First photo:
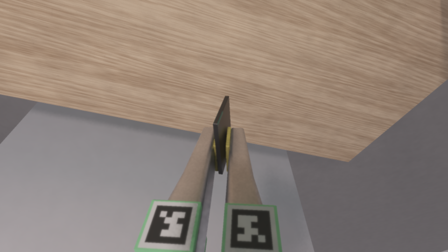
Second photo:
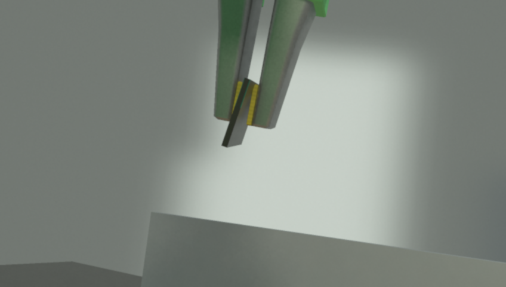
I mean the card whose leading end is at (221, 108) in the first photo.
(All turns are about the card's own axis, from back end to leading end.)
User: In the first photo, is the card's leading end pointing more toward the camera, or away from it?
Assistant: toward

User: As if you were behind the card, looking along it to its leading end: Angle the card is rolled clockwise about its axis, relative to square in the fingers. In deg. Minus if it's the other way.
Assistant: -9
